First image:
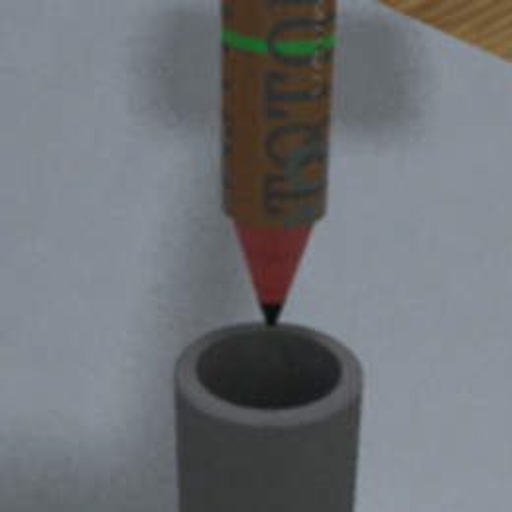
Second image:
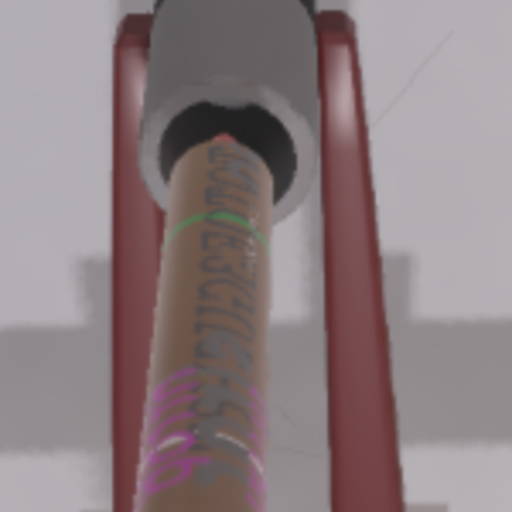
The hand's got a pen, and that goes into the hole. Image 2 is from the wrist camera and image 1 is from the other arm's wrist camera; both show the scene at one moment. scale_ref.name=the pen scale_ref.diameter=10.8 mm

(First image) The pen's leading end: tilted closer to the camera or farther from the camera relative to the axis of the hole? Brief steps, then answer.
If it were straight, the pen would be seen about 59° from end-on
It's seen about 64° from end-on
Its rear end leans 64 - 59 = 5° farther from the camera, so its leading end points closer to the camera
=> Closer
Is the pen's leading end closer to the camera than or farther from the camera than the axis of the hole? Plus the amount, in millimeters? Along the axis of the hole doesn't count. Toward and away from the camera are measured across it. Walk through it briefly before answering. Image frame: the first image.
The first image: leading end at (271,324), hole at (269,368)
The second image: leading end at (224,136), hole at (227,159)
Let g be the gap along the axis, d the offset away from the first image's camera, and s the offset to the right in the first image
s ≈ 0.1 mm
In the first image it looks 4.7 mm out along the axis: 0.84 g + 0.54 d = 4.7
In the second image it looks -2.5 mm out along the axis: 0.49 g - 0.87 d - 0.11 s = -2.5
Solving: g = 2.8 mm, d = 4.4 mm
=> Farther, 4.4 mm
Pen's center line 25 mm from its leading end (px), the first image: (276,91)
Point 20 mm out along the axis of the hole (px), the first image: (271,193)
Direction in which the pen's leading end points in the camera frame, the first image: [-0.08, 0.83, 0.55]
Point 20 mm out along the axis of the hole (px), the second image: (222,254)
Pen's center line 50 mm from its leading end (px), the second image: (210,362)
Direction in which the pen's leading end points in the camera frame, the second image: [-0.06, -0.58, 0.81]
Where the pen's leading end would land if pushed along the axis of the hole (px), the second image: (225,124)
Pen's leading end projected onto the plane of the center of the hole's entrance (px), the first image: (270,346)
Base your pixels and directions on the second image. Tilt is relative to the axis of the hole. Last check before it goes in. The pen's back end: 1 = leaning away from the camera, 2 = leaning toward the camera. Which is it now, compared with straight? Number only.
2
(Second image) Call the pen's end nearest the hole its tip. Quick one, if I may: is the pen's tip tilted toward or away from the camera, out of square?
Away
